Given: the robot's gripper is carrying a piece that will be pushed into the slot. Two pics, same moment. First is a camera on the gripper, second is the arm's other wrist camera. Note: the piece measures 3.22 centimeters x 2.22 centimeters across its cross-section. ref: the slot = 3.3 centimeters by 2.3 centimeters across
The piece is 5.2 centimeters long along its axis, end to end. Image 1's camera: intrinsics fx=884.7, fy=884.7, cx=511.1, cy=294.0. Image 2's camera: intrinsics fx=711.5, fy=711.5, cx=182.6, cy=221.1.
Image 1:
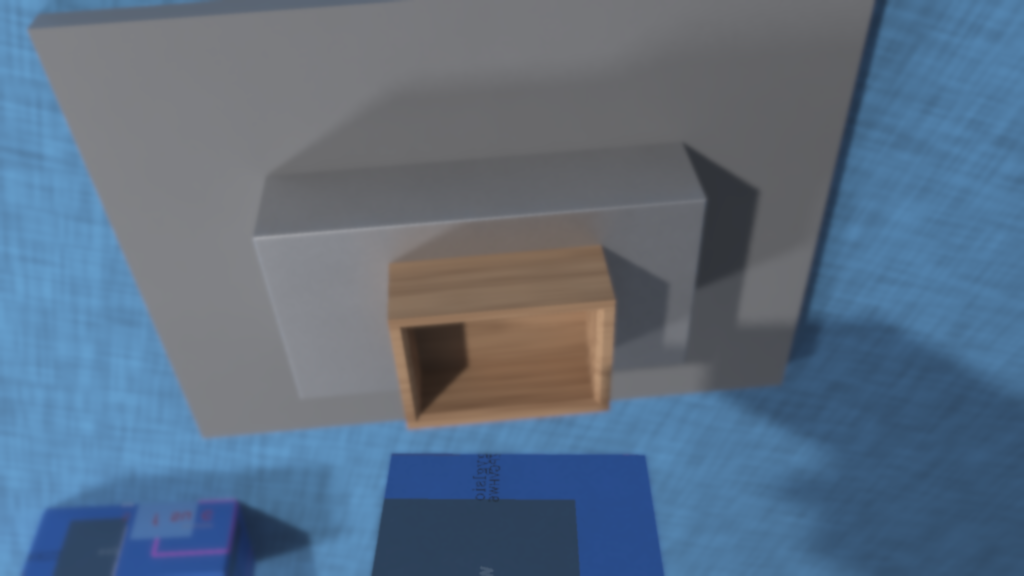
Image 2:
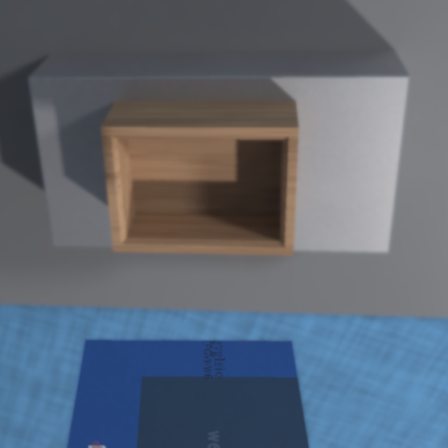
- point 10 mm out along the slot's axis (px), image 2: (196, 216)
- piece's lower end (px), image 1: (518, 507)
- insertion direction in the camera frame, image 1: [-0.09, -0.66, 0.74]
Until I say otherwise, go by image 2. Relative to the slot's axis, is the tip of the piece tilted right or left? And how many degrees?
left, 6°
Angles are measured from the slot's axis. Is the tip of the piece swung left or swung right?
It's swung left.
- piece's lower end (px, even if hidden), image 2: (188, 384)
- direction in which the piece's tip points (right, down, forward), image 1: [0.01, -0.58, 0.82]
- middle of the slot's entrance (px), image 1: (505, 368)
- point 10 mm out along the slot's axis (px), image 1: (510, 410)
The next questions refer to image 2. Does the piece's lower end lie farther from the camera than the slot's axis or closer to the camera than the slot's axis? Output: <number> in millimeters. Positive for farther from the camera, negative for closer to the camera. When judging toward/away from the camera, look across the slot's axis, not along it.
15
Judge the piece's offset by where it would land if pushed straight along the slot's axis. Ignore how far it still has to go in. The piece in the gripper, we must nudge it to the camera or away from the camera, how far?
To the camera, 15 mm.
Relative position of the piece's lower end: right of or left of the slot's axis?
right
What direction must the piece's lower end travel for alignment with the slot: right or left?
left
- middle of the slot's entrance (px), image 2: (200, 193)
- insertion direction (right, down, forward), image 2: [0.10, -0.48, 0.87]
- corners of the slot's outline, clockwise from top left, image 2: (116, 140), (283, 141), (280, 243), (125, 240)
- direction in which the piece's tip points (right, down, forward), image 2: [0.01, -0.58, 0.82]
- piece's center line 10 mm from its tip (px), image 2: (188, 433)
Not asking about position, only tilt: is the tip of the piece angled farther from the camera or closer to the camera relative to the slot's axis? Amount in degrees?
closer, 6°
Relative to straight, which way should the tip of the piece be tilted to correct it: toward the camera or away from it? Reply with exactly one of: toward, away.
away
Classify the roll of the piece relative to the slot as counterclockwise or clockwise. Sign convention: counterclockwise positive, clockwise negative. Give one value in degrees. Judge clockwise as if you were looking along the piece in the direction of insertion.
-2
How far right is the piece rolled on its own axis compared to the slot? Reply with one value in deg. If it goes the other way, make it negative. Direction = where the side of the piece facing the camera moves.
2
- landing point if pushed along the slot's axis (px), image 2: (206, 256)
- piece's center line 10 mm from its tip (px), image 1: (517, 569)
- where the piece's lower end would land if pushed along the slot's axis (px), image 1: (496, 306)
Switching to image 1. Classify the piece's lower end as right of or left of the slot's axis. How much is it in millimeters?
0 mm
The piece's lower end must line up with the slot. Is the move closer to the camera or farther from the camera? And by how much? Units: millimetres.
farther, 15 mm
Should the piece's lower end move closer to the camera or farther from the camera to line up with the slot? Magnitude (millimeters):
farther, 15 mm
